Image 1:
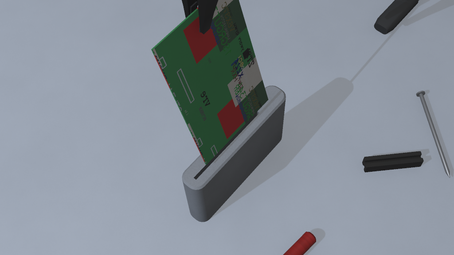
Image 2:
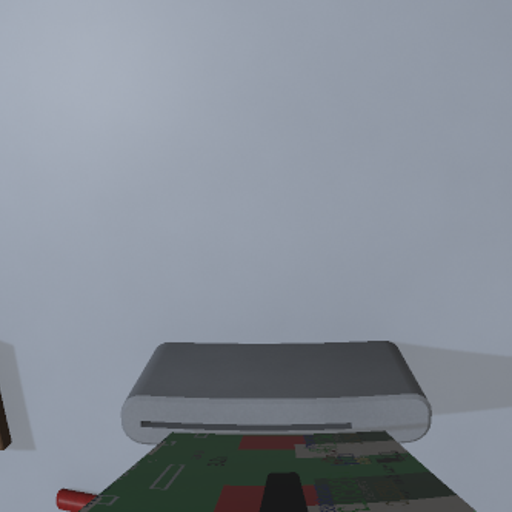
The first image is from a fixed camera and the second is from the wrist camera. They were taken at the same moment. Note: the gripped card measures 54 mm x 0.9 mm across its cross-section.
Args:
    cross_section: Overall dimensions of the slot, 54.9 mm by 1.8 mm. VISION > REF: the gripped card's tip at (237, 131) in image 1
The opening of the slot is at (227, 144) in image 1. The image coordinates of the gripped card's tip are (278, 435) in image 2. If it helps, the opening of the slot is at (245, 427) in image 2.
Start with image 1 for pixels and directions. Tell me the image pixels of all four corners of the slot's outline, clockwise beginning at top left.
(256, 111), (258, 113), (196, 179), (194, 177)
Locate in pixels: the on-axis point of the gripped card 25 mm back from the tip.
(226, 101)
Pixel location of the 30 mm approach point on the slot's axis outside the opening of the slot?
(225, 117)
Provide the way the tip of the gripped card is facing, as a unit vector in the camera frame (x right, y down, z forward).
[0.25, 0.63, 0.73]
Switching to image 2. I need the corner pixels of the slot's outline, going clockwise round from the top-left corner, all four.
(142, 420), (349, 422), (349, 428), (142, 426)
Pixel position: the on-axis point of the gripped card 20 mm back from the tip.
(278, 448)
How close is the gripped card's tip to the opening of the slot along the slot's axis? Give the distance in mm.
4.0 mm
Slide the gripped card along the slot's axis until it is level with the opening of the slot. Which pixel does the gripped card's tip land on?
(278, 429)
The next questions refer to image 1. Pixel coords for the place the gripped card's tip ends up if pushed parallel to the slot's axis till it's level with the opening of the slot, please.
(237, 134)
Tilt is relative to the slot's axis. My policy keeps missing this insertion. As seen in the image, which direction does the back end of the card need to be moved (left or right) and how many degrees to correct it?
Right, 12 degrees
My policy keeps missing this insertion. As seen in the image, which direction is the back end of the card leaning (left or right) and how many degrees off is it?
Left, 12 degrees
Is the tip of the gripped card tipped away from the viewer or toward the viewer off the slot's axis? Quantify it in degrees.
11 degrees toward
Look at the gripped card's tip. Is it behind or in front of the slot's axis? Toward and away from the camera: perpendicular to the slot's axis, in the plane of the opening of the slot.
Behind
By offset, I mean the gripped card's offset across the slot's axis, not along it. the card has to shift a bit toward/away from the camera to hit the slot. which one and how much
toward, 5.8 mm
